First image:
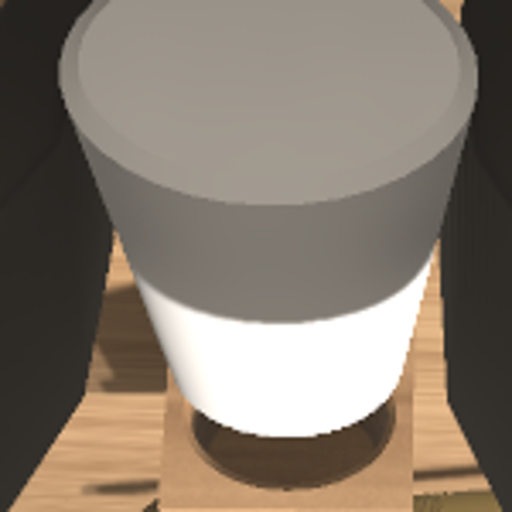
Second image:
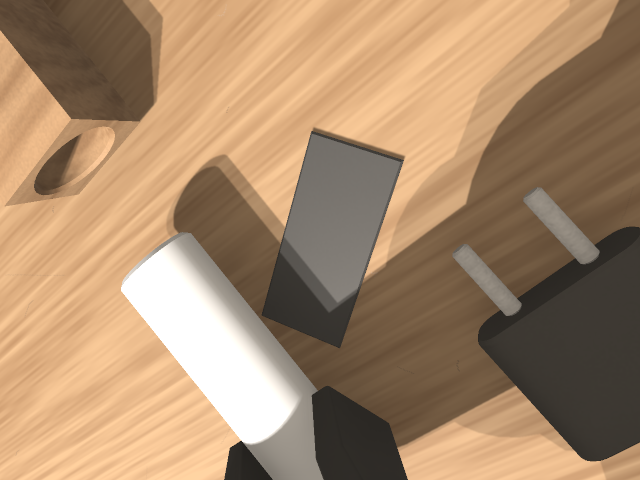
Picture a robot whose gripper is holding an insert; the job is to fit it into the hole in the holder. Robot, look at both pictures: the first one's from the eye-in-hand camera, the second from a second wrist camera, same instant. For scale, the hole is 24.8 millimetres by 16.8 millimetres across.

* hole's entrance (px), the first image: (289, 413)
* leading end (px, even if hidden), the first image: (287, 359)
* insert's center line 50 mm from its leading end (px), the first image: (279, 221)
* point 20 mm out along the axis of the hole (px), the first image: (288, 381)
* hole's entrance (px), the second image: (75, 162)
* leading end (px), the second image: (153, 258)
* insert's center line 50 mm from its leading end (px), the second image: (278, 413)
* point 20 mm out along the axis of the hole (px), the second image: (124, 223)
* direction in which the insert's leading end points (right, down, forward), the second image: [-0.63, -0.78, 0.01]
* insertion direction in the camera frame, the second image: [-0.63, -0.78, 0.01]
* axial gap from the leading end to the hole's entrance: 31.3 mm
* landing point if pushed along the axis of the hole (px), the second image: (75, 162)
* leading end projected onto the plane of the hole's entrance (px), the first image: (289, 412)
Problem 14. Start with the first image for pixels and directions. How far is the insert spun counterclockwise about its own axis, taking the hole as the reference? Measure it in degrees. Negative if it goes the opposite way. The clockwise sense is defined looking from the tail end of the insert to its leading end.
0.0
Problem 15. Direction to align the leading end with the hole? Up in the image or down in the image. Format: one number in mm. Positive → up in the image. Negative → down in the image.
-0.1
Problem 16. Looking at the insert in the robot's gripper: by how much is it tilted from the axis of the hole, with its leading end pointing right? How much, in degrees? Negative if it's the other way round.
0.1
